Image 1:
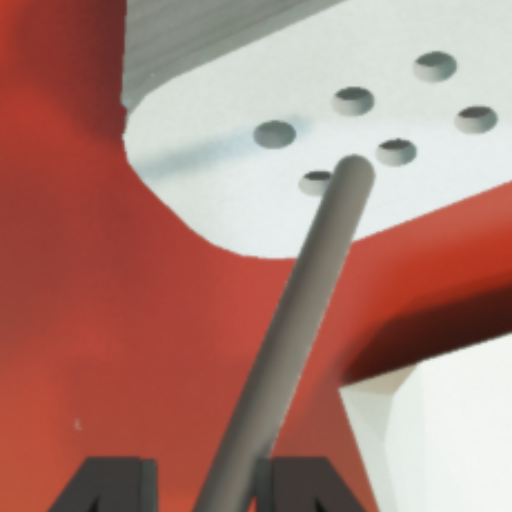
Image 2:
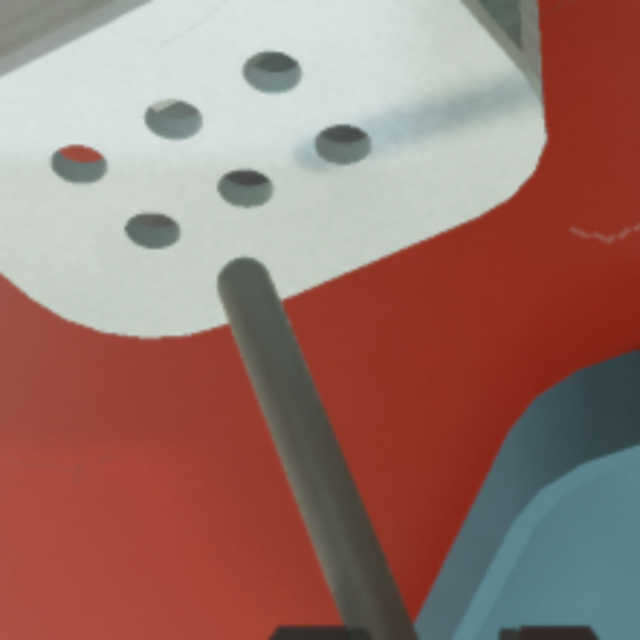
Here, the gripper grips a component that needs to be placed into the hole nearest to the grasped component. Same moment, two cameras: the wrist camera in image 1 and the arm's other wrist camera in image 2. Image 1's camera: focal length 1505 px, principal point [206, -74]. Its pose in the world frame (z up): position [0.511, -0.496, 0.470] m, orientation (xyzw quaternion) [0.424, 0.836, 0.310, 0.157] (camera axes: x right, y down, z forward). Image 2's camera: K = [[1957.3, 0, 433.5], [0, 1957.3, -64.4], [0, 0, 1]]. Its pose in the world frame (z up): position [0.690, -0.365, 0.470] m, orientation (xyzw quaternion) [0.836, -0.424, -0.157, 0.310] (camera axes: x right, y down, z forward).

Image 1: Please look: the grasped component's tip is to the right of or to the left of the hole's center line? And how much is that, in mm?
0.2 mm right

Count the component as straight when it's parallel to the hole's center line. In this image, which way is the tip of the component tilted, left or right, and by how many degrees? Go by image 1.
Right, 20.8 degrees

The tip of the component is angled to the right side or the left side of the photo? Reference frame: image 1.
It is angled to the right side.

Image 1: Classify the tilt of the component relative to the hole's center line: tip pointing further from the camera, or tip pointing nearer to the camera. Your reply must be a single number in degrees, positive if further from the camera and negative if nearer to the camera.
3.2

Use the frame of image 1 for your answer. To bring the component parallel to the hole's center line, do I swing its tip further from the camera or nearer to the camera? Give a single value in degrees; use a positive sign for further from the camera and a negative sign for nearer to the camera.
-3.2
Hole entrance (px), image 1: [352, 102]
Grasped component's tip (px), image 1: [360, 160]
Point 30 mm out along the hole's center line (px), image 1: [379, 368]
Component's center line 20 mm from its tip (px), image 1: [293, 328]
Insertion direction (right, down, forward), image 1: [0.00, -0.65, 0.76]
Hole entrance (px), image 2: [245, 188]
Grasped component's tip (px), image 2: [236, 264]
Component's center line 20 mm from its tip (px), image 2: [322, 484]
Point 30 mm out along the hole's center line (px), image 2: [212, 534]
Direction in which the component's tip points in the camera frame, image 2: [-0.36, -0.61, 0.71]
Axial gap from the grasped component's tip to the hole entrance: 7.5 mm
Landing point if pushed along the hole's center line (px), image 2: [243, 188]
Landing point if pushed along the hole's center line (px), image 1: [354, 102]
